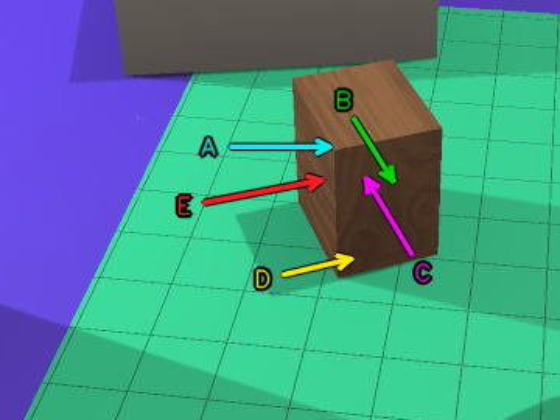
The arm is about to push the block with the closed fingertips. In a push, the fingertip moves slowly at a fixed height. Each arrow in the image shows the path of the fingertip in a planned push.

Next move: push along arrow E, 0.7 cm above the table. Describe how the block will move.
It slides, and turns clockwise by about 35° (seen from above).
